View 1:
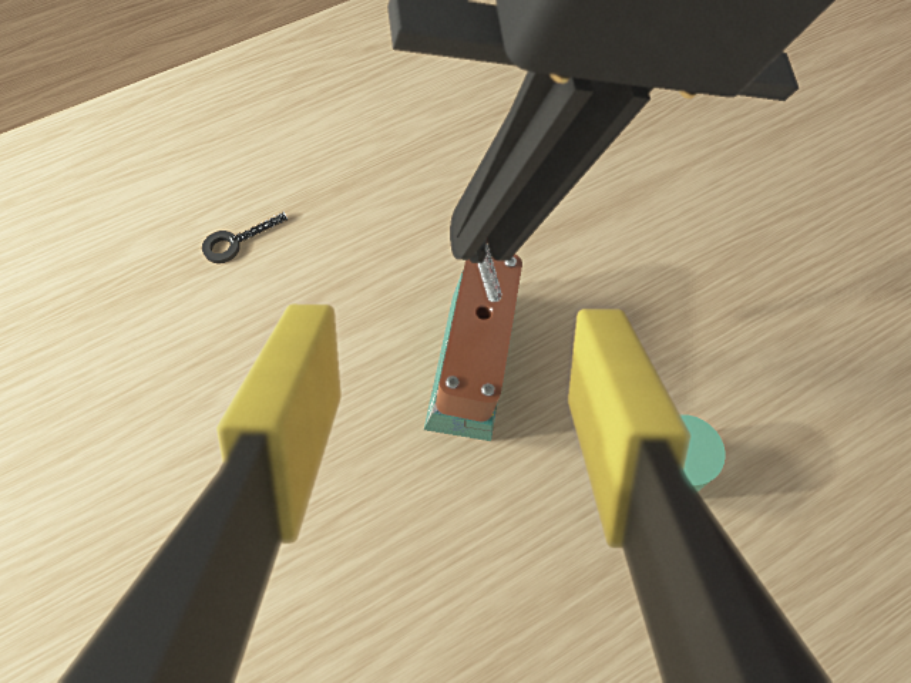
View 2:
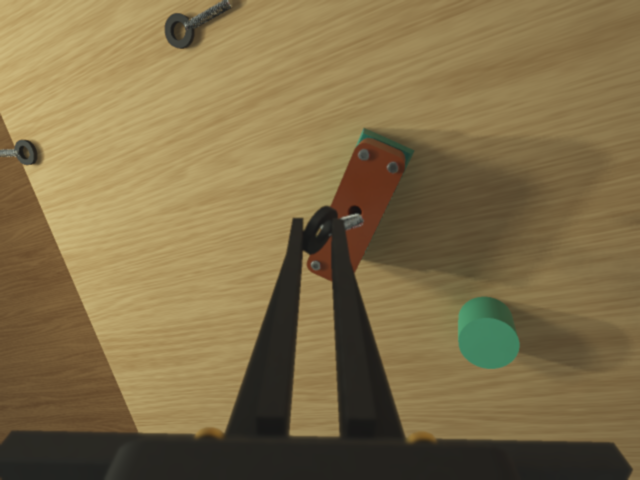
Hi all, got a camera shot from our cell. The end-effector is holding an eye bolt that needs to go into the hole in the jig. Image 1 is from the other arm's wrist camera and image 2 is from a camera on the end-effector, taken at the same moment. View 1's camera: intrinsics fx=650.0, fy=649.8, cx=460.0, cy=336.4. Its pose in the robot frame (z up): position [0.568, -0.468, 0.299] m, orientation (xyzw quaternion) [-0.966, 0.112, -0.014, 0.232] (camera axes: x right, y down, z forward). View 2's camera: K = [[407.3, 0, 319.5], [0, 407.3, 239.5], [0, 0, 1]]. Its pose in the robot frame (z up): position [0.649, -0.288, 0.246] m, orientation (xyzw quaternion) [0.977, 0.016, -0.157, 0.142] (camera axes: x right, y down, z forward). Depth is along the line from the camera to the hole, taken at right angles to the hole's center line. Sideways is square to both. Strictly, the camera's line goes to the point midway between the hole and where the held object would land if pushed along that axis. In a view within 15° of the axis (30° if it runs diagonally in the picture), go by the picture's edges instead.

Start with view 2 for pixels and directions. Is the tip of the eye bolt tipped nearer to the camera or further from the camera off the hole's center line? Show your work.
Tip at [357, 220]
30 mm back along its center line: [330, 227]
If it were straight, that would be at [349, 241]
The difference has a component of 3.9 px nearer to the camera
At about 2.31 px/mm, that's 3.9 / 2.31 = 1.7 mm
Its back end leans asin(1.7 / 30) = 3° that way, so its tip points further from the camera
Final answer: Further
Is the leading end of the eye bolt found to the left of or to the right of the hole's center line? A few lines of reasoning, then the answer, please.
Tip at [357, 220], hole at [355, 212]
Gap along the axis ≈ 13.6 mm
Pushed straight in, it lands at [360, 212]
Its miss has a component of 5.5 px to the right
Scale that way ≈ 1.99 px/mm
Offset = 5.5 / 1.99 = 2.8 mm
Final answer: Right
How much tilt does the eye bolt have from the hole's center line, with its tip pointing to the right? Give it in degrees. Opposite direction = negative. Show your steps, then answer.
Tip at [357, 220]
30 mm back along its center line: [330, 227]
If it were straight, that would be at [349, 241]
The difference has a component of 22.9 px to the left
At about 2.46 px/mm, that's 22.9 / 2.46 = 9.3 mm
Its back end leans asin(9.3 / 30) = 18° that way, so its tip points to the right
Final answer: +18
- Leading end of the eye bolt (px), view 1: [495, 296]
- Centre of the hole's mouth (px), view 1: [484, 312]
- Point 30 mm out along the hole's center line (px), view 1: [493, 277]
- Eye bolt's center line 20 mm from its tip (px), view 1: [487, 268]
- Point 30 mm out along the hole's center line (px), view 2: [347, 230]
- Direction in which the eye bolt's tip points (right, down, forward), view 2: [0.45, -0.14, 0.88]
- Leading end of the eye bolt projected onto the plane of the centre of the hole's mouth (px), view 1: [490, 311]
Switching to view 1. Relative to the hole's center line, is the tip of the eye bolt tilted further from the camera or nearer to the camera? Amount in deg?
1° nearer
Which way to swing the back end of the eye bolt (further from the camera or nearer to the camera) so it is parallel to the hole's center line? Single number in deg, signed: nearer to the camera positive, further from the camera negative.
+1
